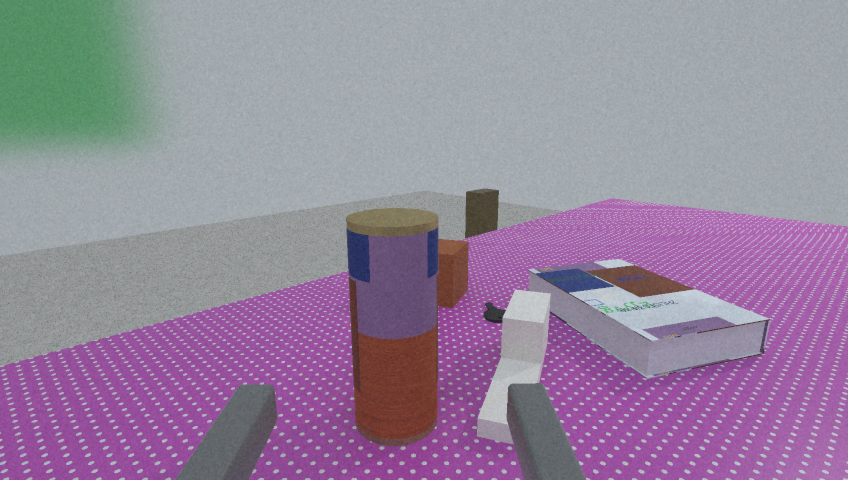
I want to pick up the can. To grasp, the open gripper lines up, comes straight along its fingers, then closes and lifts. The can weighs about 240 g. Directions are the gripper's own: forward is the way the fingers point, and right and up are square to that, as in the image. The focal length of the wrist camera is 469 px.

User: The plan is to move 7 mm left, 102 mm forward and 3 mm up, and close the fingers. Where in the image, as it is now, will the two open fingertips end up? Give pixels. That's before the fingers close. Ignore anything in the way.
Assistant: (320, 282) and (458, 281)

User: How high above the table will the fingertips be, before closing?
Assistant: 106 mm

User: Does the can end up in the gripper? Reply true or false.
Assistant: false

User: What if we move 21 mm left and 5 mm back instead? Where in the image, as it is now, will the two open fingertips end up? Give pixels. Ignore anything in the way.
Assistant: (202, 412) and (439, 411)

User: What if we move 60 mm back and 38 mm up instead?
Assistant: (151, 410) and (577, 408)

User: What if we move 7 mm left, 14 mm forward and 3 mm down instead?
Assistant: (269, 385) and (478, 384)

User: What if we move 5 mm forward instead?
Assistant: (281, 392) and (503, 391)

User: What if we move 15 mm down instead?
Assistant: (281, 441) and (504, 440)
